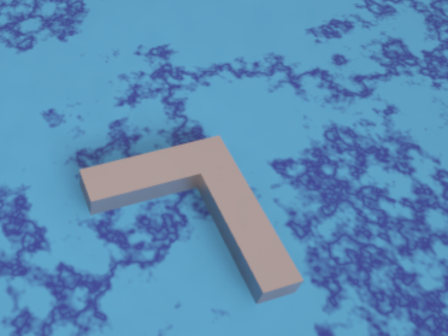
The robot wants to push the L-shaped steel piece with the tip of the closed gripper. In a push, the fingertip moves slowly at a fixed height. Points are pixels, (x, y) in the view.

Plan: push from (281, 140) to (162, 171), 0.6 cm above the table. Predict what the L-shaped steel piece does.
It slides, and turns counterclockwise by about 35° (seen from above).

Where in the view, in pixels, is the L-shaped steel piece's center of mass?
(195, 198)

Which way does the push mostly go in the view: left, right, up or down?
left
